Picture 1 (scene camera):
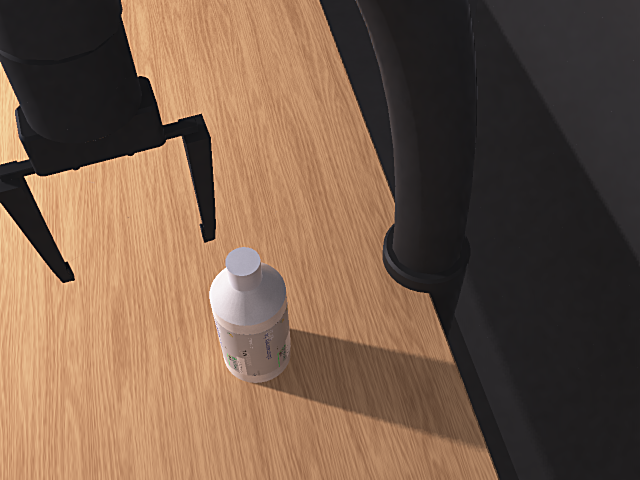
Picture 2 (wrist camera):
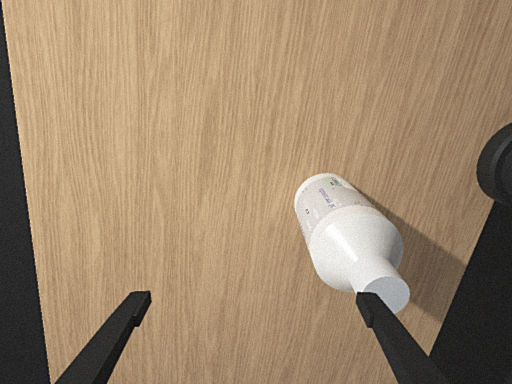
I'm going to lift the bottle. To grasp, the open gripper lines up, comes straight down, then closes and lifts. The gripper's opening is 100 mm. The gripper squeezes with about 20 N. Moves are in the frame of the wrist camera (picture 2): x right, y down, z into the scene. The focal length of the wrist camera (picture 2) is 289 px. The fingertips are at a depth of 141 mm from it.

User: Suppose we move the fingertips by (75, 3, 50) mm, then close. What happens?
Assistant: It's held firmly, and lifts cleanly.

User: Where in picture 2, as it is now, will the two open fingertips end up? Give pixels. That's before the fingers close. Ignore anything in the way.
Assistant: (292, 272) and (443, 273)

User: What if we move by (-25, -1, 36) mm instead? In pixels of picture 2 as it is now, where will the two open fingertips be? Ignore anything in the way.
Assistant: (131, 273) and (295, 274)

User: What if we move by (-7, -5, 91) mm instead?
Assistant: (184, 248) and (308, 249)
